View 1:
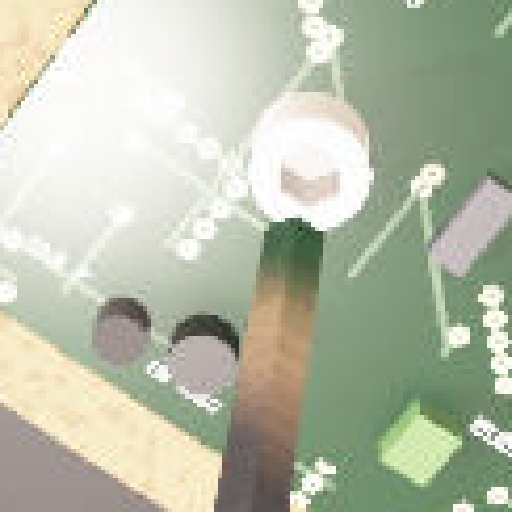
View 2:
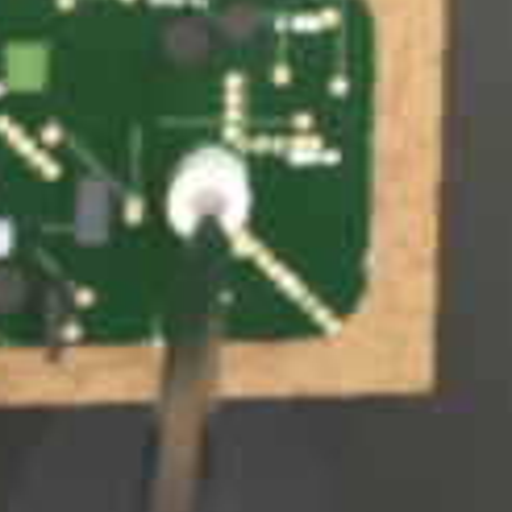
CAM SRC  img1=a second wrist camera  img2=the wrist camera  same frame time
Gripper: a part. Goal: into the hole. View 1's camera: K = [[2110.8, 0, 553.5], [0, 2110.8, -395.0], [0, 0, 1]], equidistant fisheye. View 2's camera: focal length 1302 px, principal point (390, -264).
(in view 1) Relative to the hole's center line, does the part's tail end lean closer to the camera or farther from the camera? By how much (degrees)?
5.9 degrees farther
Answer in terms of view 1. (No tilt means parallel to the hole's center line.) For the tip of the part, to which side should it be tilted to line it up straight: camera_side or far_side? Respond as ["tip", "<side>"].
["tip", "far_side"]
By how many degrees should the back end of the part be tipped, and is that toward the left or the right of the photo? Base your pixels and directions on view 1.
3.0°, toward the right.
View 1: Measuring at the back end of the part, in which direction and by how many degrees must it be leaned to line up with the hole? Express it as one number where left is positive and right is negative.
-3.0°
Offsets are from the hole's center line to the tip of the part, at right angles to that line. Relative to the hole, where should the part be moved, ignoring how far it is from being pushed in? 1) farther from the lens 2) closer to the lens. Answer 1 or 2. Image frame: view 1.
2
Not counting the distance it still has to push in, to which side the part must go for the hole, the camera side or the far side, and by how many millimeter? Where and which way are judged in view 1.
To the camera side, 1.0 mm.
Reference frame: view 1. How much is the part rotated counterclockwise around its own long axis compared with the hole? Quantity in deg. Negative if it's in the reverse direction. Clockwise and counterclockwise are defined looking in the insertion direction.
-1.7
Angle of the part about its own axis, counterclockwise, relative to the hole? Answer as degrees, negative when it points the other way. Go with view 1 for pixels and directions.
-1.7
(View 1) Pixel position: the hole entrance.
(310, 176)
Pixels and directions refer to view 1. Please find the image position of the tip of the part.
(294, 241)
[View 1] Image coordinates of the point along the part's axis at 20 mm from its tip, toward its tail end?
(273, 369)
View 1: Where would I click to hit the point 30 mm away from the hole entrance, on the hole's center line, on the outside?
(305, 320)
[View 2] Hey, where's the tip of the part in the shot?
(208, 233)
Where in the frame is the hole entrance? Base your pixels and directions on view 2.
(207, 206)
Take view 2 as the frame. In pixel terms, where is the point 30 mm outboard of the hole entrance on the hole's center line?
(200, 310)
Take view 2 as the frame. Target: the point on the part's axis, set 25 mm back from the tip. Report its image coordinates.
(199, 303)
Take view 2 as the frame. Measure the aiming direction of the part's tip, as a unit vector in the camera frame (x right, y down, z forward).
[-0.10, 0.08, 0.99]
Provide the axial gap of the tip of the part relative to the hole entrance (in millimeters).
12.5
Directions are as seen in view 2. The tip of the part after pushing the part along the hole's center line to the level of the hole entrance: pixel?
(210, 195)
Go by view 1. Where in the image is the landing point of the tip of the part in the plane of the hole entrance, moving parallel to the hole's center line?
(297, 186)
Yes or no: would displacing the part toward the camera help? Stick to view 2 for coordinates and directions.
No
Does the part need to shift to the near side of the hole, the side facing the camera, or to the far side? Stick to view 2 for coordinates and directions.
far
